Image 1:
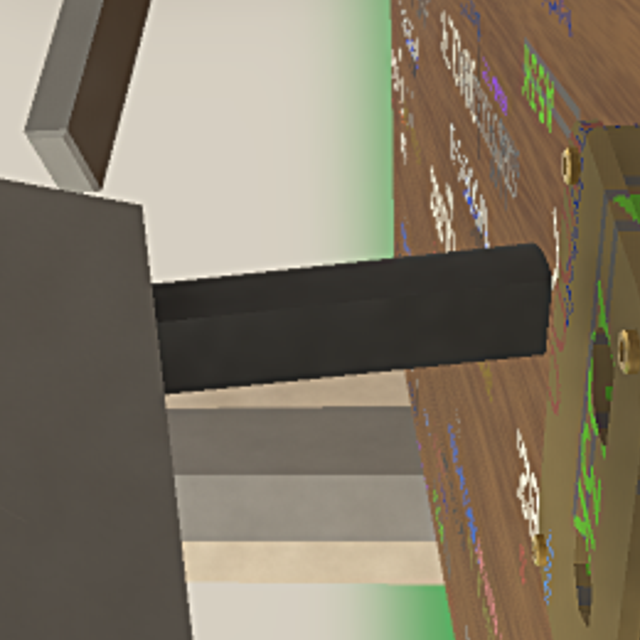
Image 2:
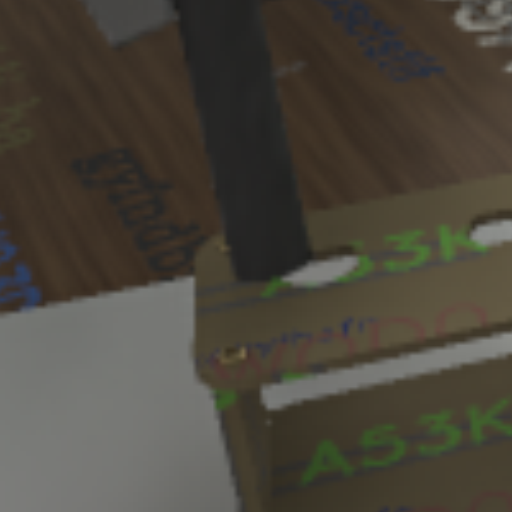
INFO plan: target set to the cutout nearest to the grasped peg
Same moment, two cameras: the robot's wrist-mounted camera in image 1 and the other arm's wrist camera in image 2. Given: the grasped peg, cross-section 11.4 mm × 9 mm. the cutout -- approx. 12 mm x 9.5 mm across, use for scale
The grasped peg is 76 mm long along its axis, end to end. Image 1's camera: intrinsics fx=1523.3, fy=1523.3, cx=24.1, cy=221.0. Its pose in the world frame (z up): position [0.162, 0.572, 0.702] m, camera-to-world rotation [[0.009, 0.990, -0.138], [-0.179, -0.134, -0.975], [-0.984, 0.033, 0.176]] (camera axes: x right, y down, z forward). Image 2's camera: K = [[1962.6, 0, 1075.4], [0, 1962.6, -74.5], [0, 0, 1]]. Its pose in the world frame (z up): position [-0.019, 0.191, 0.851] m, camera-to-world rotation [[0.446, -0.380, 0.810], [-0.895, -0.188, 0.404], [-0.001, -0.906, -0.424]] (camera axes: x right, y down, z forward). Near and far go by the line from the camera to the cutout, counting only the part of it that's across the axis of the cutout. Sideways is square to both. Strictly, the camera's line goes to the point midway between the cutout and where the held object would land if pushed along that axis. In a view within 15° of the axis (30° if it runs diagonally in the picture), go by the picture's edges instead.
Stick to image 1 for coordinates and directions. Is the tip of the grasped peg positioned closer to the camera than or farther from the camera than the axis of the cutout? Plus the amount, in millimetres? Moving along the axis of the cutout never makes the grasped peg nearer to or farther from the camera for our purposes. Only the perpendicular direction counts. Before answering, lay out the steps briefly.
Image 1: tip at (538, 298), cutout at (603, 387)
Image 2: tip at (272, 264), cutout at (319, 262)
Let g be the gap along the axis, d the offset away from image 1's camera, and s the offset downward in image 1
s ≈ -8.9 mm
In image 1 it looks 5.6 mm out along the axis: 0.98 g + 0.18 d + 0.01 s = 5.6
In image 2 it looks 1.3 mm out along the axis: 0.85 g - 0.43 d + 0.31 s = 1.3
Solving: g = 5.5 mm, d = 1.5 mm
Final answer: farther, 1.5 mm
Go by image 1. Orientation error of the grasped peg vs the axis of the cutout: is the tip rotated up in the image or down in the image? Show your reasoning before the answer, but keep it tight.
Tip at (538, 298)
30 mm back along its center line: (242, 330)
If it were straight, that would be at (239, 305)
The difference has a component of 25.4 px down in the image
At about 9.72 px/mm, that's 25.4 / 9.72 = 2.6 mm
Its back end leans asin(2.6 / 30) = 5° that way, so its tip points up in the image
Final answer: up
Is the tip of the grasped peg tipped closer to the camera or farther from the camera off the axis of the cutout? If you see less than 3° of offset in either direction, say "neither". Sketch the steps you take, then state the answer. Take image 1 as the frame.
If it were straight, the grasped peg would be seen about 82° from end-on
It's seen about 74° from end-on
Its back end leans 82 - 74 = 8° closer to the camera, so its tip points farther from the camera
Final answer: farther
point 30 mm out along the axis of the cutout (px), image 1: (295, 391)
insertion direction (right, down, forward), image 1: [0.98, -0.03, -0.18]
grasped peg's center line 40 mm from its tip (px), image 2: (219, 17)
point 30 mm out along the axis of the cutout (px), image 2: (286, 97)
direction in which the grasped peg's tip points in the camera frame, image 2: [0.08, 0.95, 0.29]
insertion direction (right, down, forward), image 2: [0.00, 0.91, 0.42]
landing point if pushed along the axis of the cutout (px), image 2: (279, 294)
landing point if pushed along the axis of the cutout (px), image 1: (596, 297)
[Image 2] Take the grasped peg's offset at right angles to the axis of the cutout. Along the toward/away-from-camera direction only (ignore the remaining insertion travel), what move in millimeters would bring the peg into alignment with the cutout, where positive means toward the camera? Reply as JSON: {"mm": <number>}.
{"mm": -6.2}
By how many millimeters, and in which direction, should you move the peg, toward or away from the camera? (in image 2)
6.2 mm away from the camera
